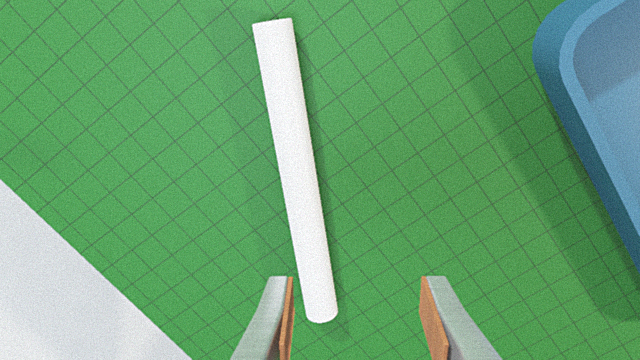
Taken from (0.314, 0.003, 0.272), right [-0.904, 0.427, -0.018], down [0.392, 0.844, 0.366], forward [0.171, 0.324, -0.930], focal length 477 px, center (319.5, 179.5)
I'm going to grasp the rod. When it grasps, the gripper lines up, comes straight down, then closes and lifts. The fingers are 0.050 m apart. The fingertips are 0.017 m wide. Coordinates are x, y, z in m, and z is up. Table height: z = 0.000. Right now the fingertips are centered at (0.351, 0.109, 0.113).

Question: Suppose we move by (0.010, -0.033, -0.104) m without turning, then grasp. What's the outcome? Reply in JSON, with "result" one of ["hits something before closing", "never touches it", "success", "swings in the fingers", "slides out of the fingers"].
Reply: {"result": "success"}

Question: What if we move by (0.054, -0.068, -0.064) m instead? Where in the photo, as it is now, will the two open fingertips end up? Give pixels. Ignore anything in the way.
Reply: (144, 151) and (245, 150)

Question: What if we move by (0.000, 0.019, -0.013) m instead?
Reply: (315, 310) and (430, 310)

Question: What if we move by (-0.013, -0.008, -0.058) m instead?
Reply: (318, 204) and (418, 203)

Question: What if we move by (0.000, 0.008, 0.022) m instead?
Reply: (299, 348) and (439, 348)
